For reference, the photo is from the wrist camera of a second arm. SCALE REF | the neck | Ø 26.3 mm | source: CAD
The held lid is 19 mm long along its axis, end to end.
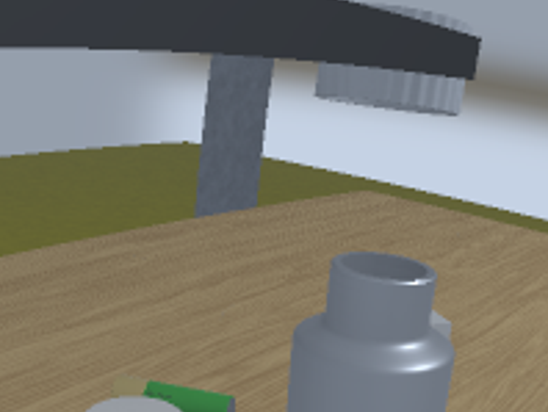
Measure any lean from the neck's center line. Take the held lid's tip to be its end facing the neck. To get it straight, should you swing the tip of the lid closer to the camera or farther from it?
farther
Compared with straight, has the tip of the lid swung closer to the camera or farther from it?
closer
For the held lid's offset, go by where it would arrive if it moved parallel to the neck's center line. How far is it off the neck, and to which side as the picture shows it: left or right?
4.7 mm to the left
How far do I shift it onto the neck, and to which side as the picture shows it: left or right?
4.7 mm to the right
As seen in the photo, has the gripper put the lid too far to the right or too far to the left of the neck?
It has put it too far to the left.
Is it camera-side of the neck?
Yes.
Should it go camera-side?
No.
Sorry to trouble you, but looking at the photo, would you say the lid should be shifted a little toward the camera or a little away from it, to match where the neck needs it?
away
